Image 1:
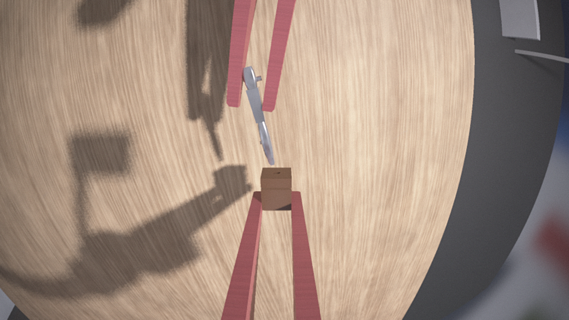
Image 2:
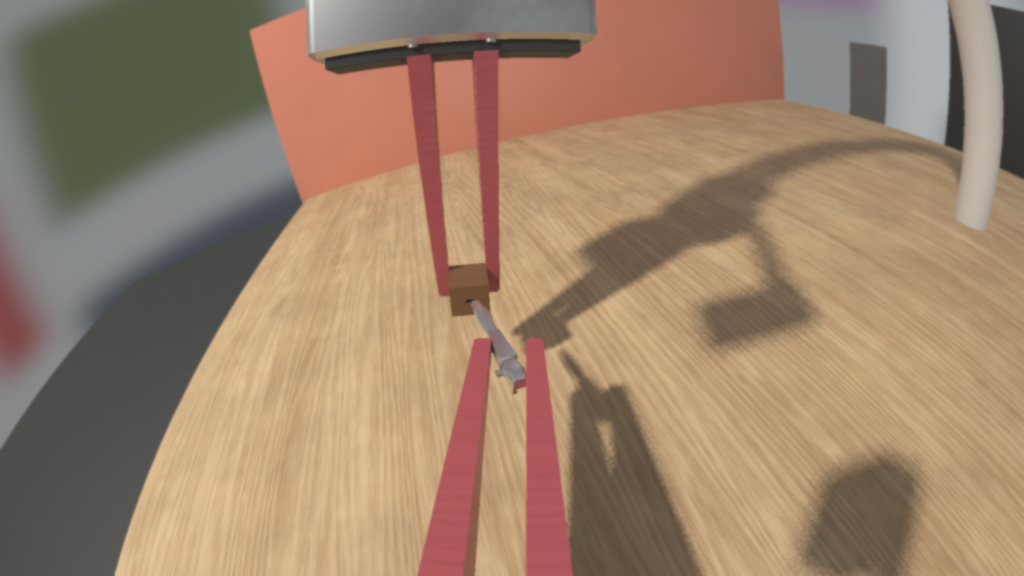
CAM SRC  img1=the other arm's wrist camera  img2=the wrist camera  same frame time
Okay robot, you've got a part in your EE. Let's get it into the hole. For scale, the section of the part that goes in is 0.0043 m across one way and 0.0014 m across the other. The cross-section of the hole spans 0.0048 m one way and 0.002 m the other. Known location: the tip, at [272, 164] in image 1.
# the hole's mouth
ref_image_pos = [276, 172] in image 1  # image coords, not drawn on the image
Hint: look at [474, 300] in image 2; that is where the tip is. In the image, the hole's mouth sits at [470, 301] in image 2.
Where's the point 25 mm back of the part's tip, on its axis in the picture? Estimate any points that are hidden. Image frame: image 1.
[262, 125]

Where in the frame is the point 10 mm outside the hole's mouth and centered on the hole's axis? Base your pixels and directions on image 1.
[276, 158]

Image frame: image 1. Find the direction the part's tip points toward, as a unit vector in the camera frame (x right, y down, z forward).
[0.21, 0.90, 0.39]

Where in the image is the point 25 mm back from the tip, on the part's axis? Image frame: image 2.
[491, 331]

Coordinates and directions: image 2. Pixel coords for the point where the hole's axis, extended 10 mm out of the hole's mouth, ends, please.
[471, 312]

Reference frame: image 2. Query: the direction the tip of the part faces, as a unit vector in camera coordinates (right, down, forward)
[-0.34, -0.46, 0.82]

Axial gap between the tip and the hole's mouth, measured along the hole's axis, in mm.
7.4 mm

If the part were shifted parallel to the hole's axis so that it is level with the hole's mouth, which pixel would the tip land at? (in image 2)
[473, 292]

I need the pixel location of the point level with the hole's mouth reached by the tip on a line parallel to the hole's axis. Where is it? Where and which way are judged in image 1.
[272, 176]

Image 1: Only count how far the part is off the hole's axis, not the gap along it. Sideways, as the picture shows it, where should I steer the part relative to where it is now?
Further right

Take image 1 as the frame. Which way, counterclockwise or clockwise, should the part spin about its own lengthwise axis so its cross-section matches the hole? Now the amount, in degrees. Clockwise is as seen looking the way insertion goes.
Hard to tell from this view: probably between 22° clockwise and 9° counterclockwise. A closer look or another angle would help.

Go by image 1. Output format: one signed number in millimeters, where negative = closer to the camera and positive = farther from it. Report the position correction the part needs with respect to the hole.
4.4

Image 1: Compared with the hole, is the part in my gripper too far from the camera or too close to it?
It's too close to the camera.
